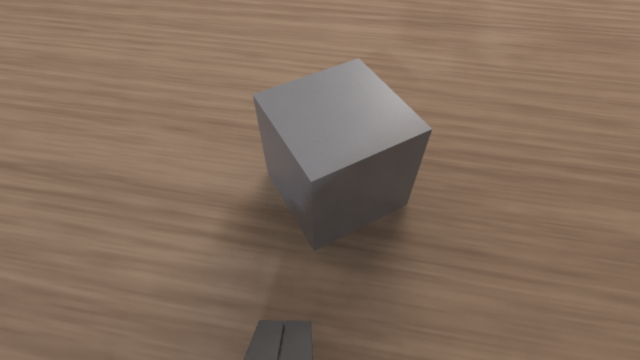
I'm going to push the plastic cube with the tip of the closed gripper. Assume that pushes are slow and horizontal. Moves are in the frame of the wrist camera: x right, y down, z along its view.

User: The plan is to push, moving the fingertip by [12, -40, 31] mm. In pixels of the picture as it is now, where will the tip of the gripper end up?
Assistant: [327, 197]

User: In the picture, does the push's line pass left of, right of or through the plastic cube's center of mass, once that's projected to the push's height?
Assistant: Through it

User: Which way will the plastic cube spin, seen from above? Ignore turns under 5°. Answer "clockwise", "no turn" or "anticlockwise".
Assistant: no turn

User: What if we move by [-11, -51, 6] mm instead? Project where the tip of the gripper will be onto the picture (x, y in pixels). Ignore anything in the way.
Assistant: [248, 163]
